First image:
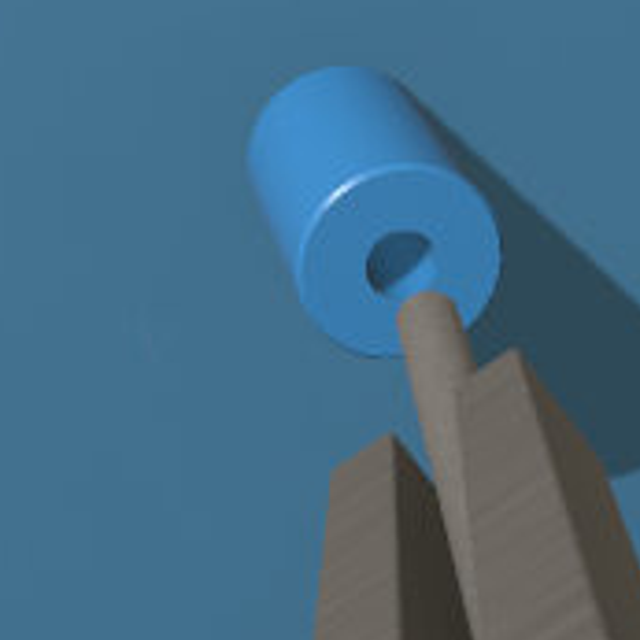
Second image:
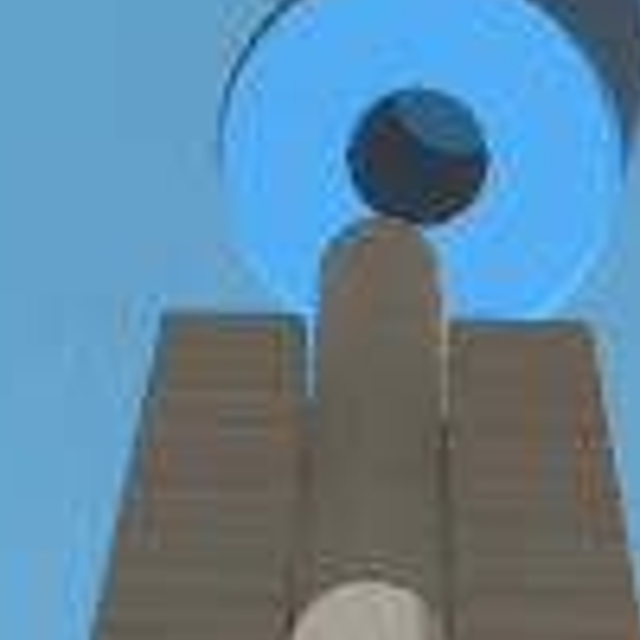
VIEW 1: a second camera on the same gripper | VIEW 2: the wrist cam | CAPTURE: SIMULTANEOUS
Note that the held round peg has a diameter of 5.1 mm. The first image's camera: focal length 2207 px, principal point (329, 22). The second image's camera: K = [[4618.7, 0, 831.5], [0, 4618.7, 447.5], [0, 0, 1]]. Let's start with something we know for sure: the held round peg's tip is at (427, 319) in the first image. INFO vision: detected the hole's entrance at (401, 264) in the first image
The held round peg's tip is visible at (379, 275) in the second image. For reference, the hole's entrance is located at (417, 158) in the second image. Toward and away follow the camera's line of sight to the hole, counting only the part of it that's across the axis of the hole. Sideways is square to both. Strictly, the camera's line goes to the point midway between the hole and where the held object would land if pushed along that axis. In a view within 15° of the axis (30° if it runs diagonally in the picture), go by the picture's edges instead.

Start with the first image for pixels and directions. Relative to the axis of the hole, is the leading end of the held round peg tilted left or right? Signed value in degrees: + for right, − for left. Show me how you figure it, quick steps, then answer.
Leading end at (427, 319)
10 mm back along its center line: (444, 379)
If it were straight, that would be at (459, 376)
The difference has a component of 14.6 px left
At about 13.34 px/mm, that's 14.6 / 13.34 = 1.1 mm
Its rear end leans asin(1.1 / 10) = 6° that way, so its leading end points right
So: 6
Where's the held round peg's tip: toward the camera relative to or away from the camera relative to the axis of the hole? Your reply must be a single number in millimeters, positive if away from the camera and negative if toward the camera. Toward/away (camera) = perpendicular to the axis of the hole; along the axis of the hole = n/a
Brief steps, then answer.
Leading end at (427, 319), hole at (401, 264)
Gap along the axis ≈ 15.0 mm
Pushed straight in, it lands at (386, 245)
Its miss has a component of 24.6 px toward the camera
Scale that way ≈ 10.45 px/mm
Offset = 24.6 / 10.45 = 2.4 mm
So: -2.4
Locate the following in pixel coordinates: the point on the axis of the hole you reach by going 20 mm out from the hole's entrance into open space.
(459, 369)
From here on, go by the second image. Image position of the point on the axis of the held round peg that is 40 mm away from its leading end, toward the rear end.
(371, 574)
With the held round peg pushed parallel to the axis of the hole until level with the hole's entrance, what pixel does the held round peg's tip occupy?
(415, 209)
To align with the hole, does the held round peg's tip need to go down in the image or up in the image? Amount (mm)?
Up, 2.4 mm
